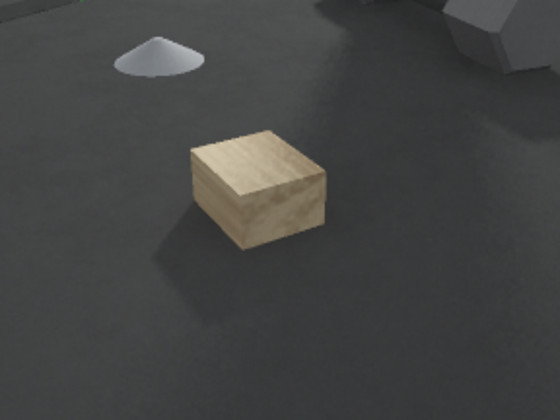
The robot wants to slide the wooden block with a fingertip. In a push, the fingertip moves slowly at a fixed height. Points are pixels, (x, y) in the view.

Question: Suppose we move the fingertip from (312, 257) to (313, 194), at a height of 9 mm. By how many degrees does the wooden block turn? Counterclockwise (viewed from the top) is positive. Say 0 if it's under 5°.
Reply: 21
